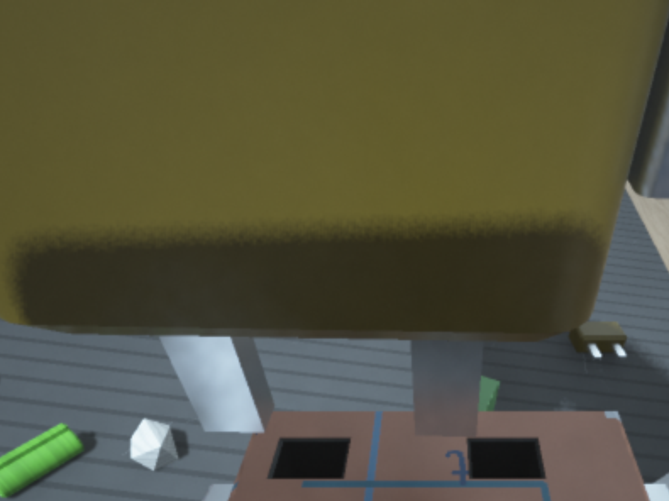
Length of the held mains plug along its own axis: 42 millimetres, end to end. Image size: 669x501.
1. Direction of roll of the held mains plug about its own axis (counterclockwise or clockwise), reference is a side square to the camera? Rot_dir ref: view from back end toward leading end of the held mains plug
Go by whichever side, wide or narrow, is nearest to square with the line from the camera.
Clockwise
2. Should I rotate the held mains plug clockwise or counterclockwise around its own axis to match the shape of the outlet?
Counterclockwise
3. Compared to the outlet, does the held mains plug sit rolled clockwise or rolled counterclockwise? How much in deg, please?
Clockwise, 2°
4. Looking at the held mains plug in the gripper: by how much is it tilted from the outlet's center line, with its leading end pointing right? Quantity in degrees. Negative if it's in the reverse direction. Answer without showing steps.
0
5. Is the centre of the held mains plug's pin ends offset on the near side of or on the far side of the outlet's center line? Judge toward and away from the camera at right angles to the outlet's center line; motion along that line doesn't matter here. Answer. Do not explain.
Far side
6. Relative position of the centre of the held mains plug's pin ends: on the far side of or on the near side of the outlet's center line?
Far side
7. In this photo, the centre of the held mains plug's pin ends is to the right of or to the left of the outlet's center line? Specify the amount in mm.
Left, 6.5 mm
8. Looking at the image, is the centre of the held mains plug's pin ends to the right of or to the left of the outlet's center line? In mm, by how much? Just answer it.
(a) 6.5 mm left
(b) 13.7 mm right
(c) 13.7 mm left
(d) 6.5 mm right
a
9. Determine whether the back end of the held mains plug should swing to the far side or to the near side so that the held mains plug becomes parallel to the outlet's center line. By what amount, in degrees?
0°
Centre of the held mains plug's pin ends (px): (343, 423)
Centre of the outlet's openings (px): (407, 457)
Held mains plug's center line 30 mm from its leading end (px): (282, 107)
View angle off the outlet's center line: 40°
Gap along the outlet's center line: 4.8 mm
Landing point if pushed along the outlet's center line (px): (349, 452)
